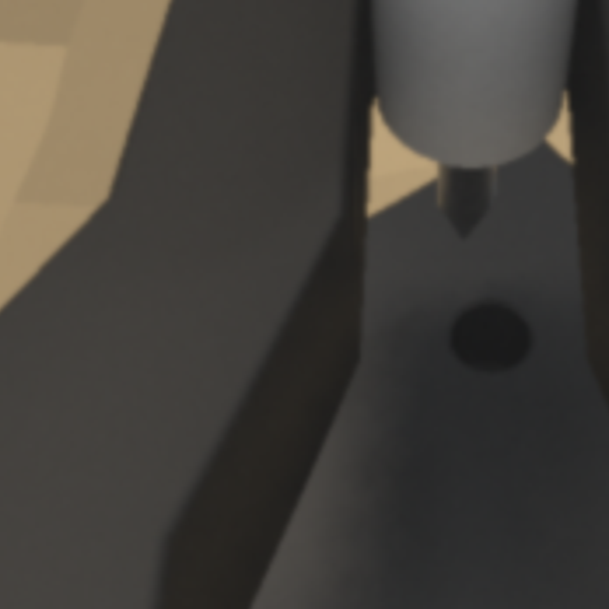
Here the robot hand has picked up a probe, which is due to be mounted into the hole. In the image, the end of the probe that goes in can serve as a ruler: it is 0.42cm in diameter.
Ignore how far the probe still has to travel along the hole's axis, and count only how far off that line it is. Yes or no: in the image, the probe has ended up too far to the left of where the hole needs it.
Yes

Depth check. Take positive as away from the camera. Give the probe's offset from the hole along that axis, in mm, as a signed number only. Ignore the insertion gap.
+6.3

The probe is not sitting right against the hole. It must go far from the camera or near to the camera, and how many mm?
Near to the camera, by 6.3 mm.

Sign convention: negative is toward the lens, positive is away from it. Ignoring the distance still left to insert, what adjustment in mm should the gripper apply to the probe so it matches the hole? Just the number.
-6.3
